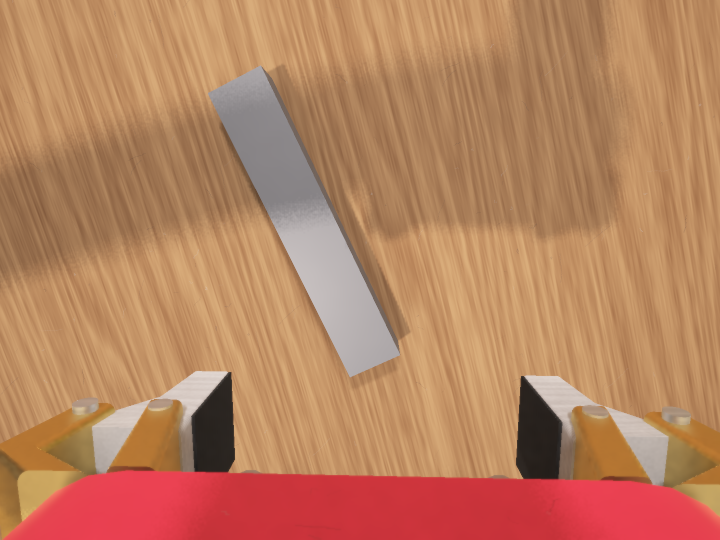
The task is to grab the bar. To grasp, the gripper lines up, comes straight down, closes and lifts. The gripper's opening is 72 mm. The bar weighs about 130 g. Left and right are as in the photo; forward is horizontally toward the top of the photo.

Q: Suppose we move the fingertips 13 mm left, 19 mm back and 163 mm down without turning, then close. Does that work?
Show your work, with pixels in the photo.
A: Open fingertips: [294, 320] and [411, 321]
Their height above the table: 5 mm
Way in: clear.
The fingers overlap it by 22 mm from their tips.
Width at the pads: 44 mm
Once gripped, the pads press on it head-on.
Weight: about 130 g
Center of mass: [310, 227], 64 mm horizontally from the middle of where it's gripped
The pads can hold that.
Answer: Yes
